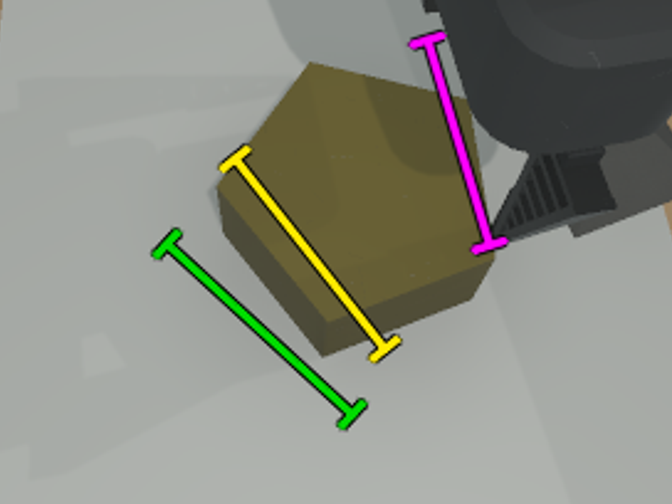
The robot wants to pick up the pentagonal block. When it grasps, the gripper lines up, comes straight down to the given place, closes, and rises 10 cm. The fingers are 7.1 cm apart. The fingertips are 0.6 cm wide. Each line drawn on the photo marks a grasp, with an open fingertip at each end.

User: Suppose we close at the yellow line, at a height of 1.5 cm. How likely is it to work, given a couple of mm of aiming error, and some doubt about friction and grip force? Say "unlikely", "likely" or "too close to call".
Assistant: likely
